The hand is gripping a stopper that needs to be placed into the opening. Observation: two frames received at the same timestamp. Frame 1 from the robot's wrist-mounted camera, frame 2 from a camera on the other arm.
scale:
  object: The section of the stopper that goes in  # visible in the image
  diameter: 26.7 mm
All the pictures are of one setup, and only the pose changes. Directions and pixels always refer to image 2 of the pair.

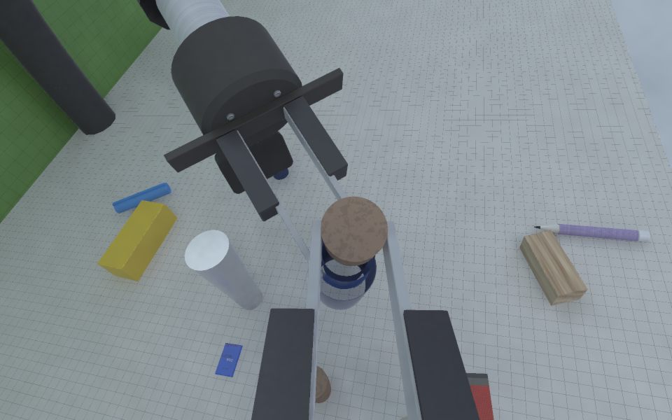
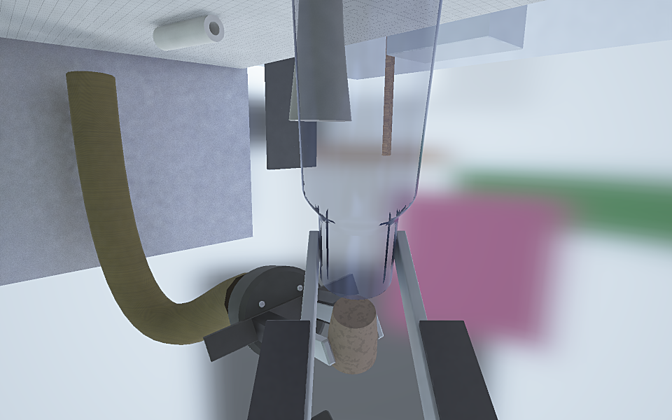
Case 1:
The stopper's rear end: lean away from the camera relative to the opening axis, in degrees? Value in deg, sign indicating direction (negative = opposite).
2
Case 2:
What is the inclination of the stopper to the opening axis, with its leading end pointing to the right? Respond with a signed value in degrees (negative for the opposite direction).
1
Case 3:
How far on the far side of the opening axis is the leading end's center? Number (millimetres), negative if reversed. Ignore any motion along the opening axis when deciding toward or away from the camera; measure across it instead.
2.2

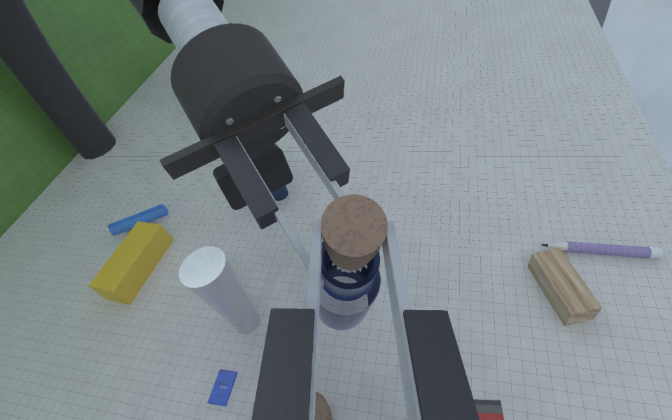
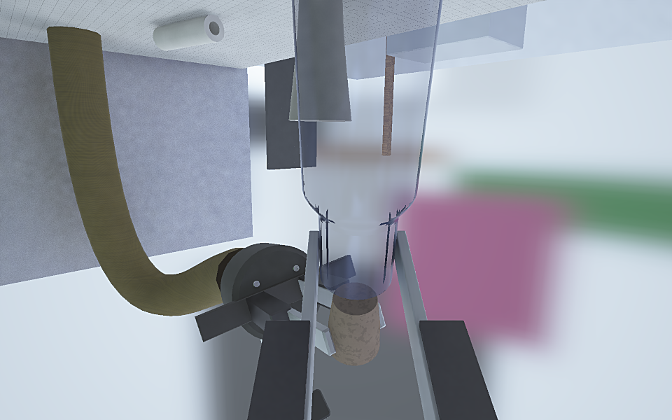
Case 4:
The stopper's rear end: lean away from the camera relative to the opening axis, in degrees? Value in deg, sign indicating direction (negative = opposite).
0
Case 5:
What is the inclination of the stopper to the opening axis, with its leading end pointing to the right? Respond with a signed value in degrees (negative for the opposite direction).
0
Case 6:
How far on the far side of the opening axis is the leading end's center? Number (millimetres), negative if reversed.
0.0

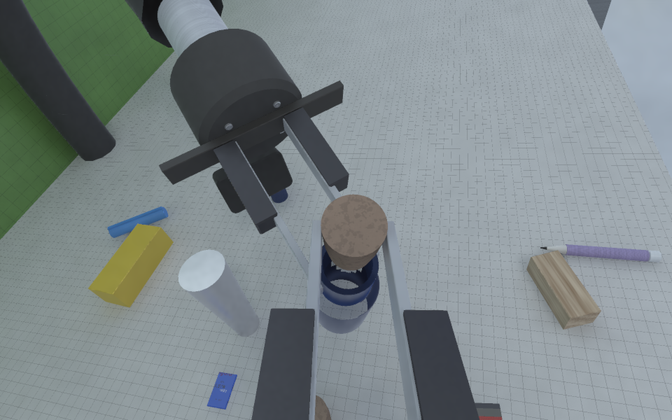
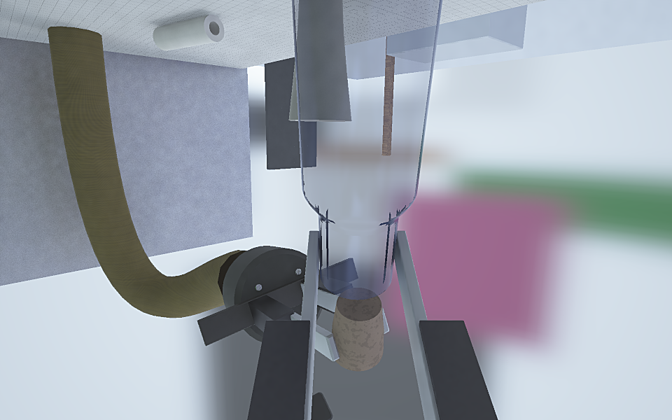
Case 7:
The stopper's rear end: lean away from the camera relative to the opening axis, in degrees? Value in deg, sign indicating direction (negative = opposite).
0
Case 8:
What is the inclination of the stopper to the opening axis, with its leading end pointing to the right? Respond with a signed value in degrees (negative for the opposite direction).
0
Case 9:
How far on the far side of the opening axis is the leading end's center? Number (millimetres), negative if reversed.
-1.7

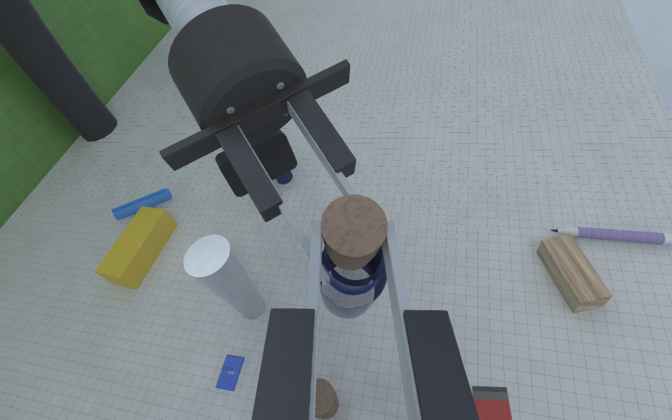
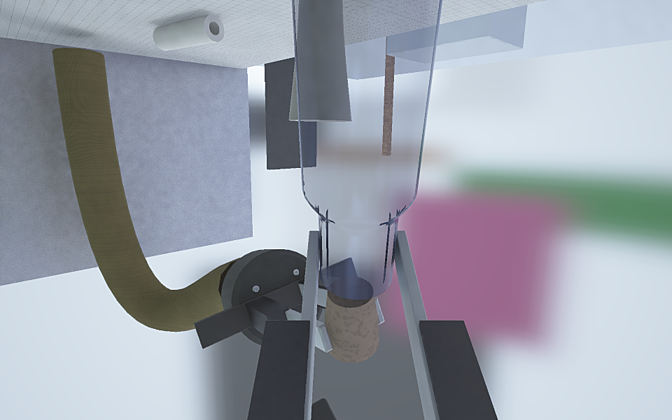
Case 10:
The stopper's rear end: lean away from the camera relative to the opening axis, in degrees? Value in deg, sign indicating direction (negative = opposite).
-2
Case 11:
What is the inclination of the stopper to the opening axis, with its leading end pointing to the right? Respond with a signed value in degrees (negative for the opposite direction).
-3
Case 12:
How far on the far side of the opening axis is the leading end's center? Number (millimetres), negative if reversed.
-1.9
